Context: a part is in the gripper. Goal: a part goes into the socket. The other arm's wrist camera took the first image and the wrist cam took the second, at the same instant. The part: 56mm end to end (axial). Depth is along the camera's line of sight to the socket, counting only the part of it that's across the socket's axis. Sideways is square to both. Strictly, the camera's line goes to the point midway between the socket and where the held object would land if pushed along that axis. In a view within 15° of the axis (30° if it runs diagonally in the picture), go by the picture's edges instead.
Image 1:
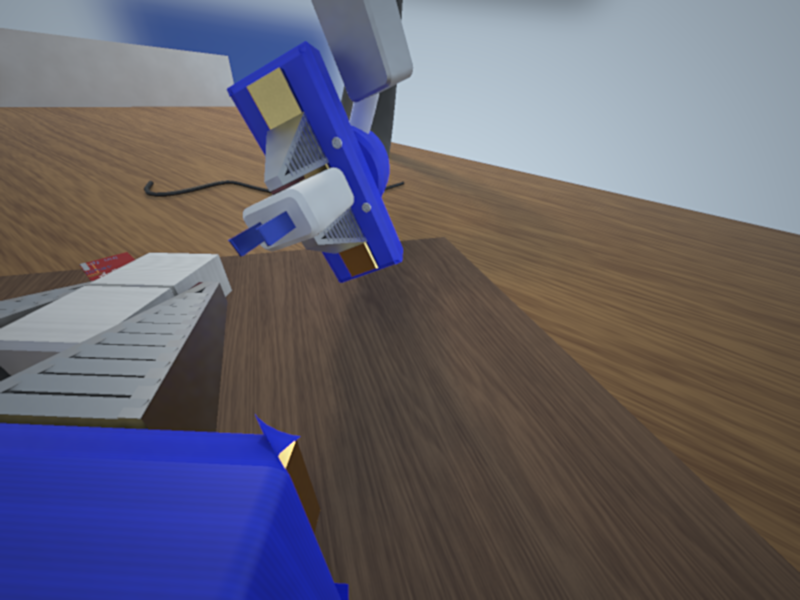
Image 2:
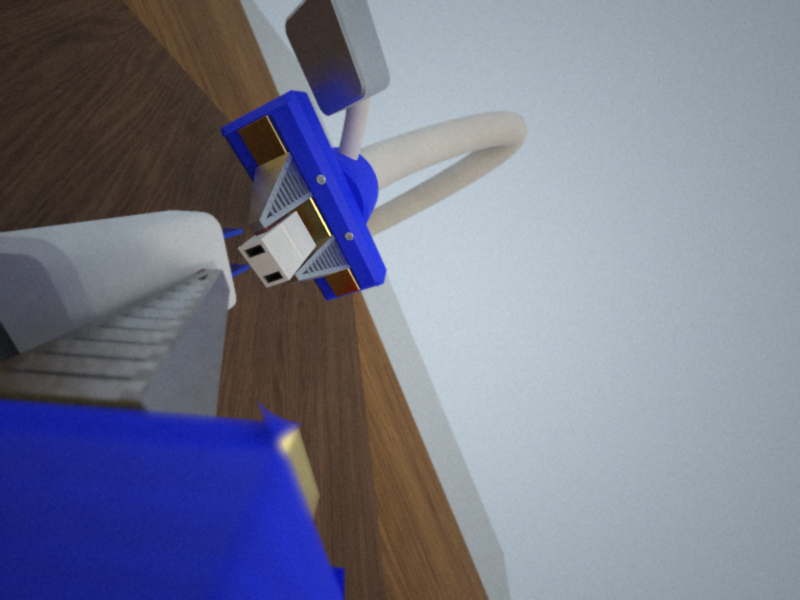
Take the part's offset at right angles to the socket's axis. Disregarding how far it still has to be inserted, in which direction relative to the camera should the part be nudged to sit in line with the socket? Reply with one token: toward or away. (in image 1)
away

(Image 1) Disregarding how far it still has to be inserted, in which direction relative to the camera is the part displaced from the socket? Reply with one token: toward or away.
toward

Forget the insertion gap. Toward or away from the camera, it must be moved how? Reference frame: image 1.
Away from the camera

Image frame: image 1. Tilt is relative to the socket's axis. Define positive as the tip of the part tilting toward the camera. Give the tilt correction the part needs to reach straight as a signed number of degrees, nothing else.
10
